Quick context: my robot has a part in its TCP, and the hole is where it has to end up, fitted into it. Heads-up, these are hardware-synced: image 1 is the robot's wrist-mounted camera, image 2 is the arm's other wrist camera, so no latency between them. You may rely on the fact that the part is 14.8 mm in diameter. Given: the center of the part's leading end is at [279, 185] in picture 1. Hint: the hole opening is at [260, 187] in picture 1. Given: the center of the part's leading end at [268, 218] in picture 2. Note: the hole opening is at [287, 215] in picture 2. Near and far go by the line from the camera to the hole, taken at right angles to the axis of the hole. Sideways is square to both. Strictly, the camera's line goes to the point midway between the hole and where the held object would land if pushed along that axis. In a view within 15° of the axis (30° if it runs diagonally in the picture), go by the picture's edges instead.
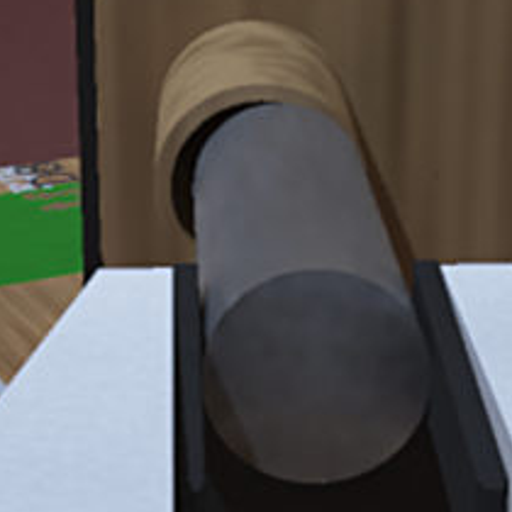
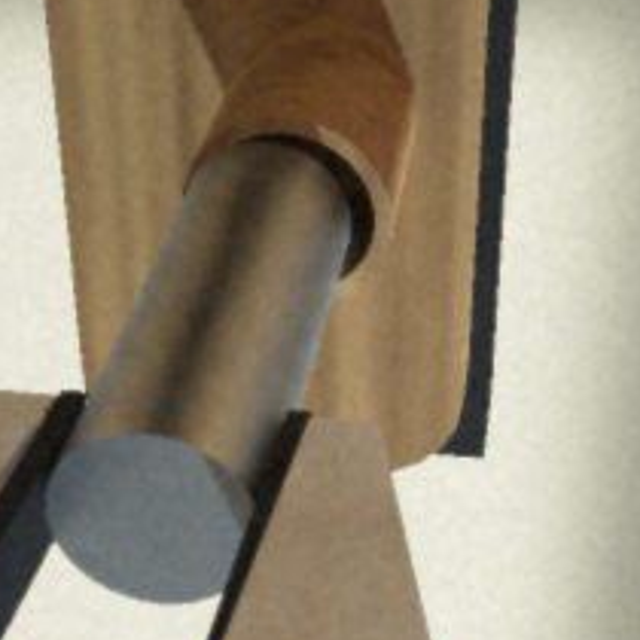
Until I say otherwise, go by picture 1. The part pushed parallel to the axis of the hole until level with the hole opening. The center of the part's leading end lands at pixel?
[278, 184]
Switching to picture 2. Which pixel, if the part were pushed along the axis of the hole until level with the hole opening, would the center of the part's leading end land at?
[269, 216]
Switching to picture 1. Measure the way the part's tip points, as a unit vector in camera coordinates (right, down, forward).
[0.02, -0.28, 0.96]
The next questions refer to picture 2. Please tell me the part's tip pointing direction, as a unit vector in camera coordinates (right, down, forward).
[0.06, -0.60, 0.80]
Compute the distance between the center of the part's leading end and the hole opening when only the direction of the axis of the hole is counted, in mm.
0 mm
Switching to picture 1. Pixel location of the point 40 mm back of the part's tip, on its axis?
[311, 354]
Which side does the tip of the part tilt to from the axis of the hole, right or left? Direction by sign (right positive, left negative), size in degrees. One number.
-1
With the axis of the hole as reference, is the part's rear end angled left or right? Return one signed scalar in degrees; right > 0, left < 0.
+1
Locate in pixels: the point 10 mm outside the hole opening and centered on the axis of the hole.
[264, 224]
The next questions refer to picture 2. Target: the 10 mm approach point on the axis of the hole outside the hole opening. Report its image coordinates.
[268, 269]
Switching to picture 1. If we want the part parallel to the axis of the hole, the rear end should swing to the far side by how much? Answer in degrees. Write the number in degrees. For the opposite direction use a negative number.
+1
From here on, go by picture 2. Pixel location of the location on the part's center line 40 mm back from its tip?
[166, 486]
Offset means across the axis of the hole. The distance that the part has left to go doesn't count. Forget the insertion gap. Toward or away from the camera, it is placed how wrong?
Too far away from the camera
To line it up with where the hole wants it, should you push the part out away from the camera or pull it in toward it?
Pull in
